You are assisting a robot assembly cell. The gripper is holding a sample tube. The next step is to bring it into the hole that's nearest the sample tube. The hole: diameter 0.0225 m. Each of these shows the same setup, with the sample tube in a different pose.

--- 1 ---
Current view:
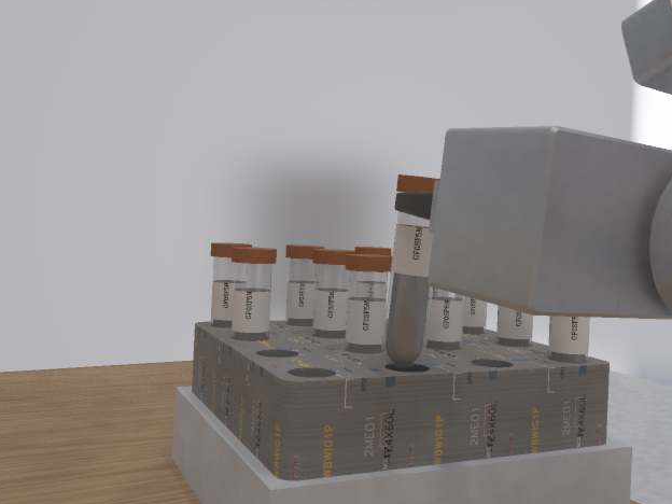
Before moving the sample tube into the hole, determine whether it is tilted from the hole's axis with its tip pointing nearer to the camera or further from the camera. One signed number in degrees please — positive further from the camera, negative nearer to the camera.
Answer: 1
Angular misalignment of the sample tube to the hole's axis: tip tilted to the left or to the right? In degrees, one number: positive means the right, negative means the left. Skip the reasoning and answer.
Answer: -4
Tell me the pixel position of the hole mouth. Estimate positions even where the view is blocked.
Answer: x=407, y=367

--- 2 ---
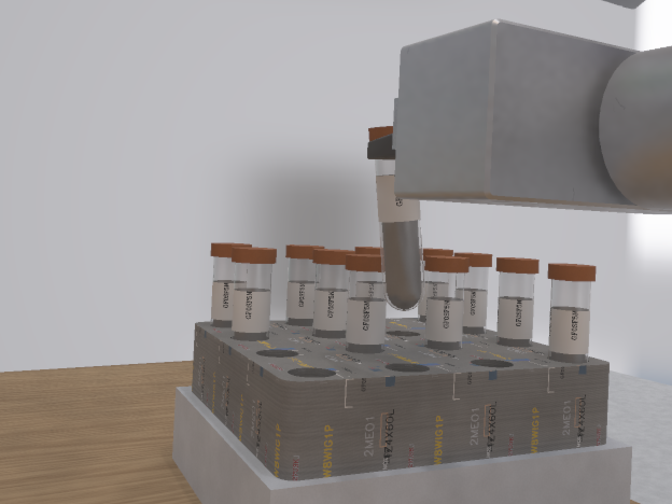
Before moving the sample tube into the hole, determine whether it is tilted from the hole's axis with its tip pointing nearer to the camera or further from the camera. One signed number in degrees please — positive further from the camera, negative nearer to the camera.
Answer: 4
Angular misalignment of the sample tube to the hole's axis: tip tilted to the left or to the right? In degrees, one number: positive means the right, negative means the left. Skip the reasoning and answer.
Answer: 6
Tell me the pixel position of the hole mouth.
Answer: x=407, y=367

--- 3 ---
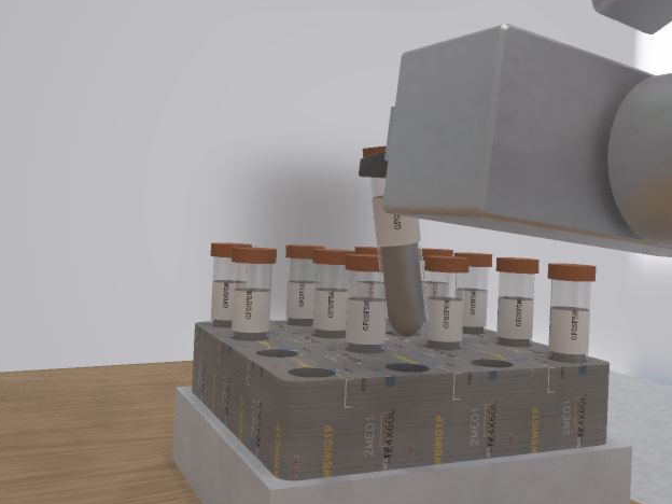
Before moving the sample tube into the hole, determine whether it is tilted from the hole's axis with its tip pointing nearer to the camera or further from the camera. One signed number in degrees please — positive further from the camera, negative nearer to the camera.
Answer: 5
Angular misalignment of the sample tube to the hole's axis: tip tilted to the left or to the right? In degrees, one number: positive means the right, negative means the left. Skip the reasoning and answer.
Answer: 8
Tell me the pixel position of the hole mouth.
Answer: x=407, y=367

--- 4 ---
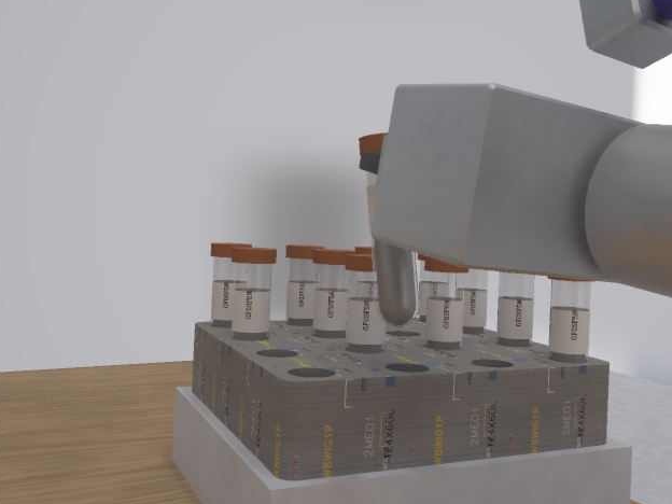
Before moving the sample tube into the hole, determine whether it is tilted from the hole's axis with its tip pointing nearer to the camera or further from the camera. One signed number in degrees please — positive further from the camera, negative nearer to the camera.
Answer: -3
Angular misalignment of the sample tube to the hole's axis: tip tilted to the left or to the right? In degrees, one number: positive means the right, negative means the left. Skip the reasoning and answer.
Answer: 7
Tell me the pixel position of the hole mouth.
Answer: x=407, y=367

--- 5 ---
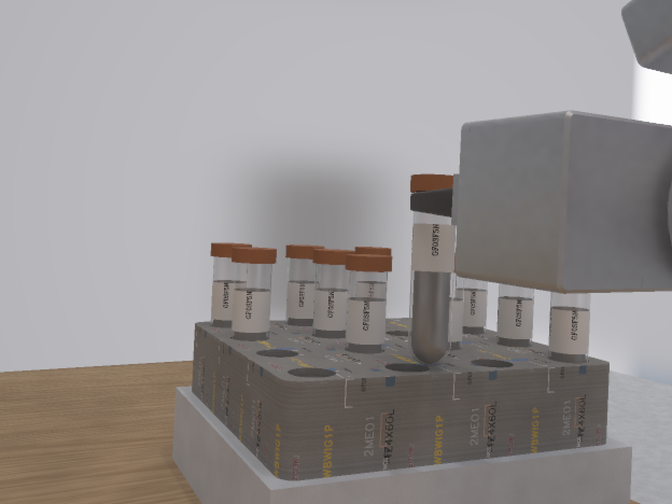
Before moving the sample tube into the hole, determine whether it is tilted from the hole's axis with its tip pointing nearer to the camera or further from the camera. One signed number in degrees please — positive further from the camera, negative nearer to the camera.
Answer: -2
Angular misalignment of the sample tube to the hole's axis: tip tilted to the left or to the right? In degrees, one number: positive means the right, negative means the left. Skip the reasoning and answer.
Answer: 0
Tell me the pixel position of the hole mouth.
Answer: x=407, y=367

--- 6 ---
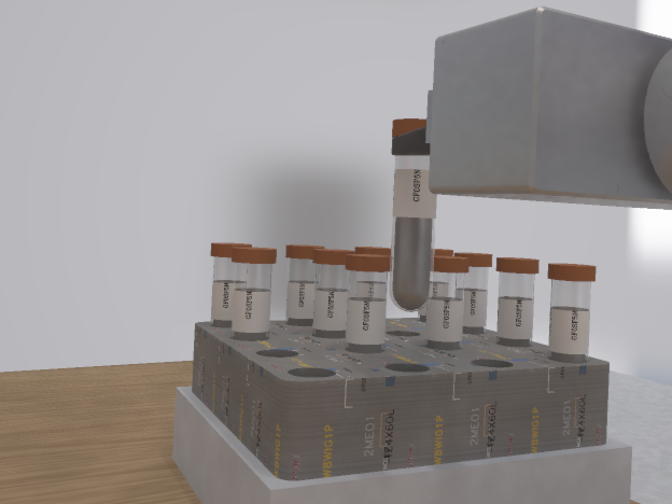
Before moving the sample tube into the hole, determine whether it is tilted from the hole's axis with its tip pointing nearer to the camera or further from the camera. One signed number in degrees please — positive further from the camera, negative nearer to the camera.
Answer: 0
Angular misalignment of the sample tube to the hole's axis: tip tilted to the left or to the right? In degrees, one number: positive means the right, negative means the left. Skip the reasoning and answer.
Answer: 0
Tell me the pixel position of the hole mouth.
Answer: x=407, y=367

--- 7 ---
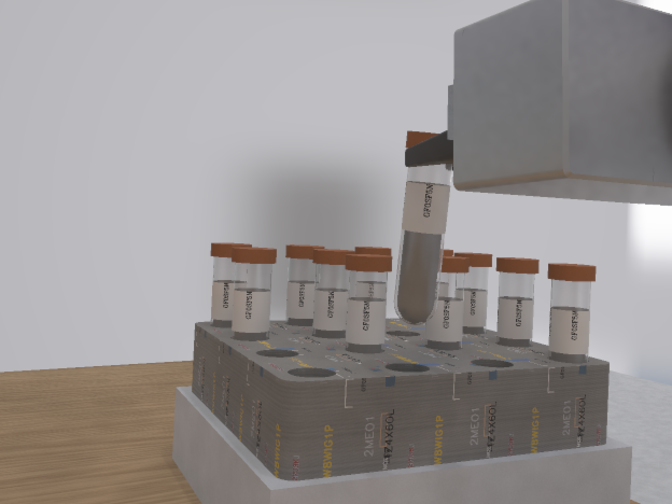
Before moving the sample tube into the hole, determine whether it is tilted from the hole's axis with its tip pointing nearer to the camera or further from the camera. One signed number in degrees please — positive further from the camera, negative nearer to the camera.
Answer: 5
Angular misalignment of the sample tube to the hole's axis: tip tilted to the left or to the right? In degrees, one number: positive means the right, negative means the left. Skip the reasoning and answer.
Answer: -3
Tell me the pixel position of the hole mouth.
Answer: x=407, y=367

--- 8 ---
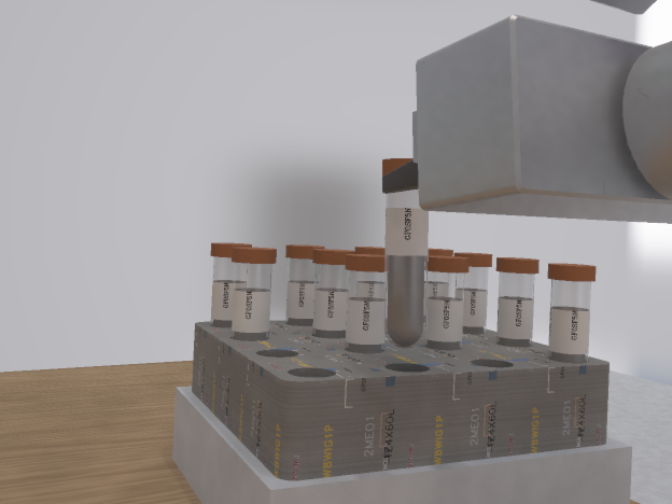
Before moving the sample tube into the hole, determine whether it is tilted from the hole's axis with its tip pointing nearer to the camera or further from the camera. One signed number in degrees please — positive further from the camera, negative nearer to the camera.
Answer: 0
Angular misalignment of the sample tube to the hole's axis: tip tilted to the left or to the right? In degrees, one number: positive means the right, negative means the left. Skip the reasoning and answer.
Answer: 2
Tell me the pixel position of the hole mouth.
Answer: x=407, y=367
